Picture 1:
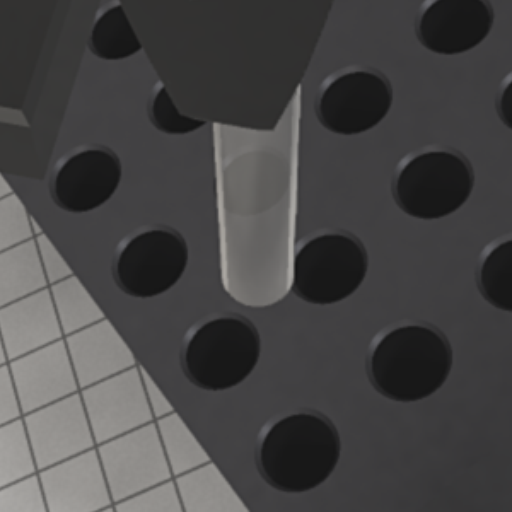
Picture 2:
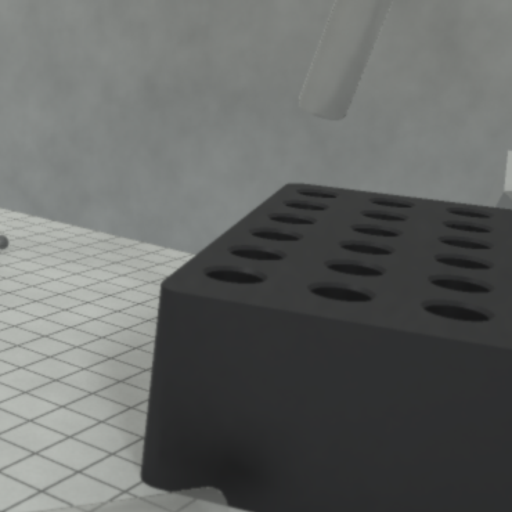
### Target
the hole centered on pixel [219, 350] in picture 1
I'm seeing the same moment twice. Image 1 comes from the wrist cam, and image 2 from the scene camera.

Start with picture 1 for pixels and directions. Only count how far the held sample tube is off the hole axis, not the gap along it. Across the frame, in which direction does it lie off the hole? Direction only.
right
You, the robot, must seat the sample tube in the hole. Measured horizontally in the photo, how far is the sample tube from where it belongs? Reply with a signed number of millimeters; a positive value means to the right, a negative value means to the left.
+17.5 mm
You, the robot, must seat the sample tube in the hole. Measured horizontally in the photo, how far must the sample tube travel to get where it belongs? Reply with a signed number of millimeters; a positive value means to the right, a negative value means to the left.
-17.5 mm
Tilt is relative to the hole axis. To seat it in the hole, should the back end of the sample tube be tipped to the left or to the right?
left
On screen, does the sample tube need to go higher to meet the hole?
Yes
